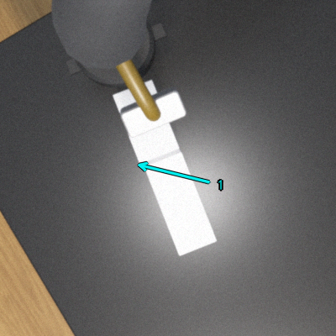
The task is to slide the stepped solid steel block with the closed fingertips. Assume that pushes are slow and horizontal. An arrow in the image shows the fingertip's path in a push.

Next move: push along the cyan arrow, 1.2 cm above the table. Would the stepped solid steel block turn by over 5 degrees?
Yes
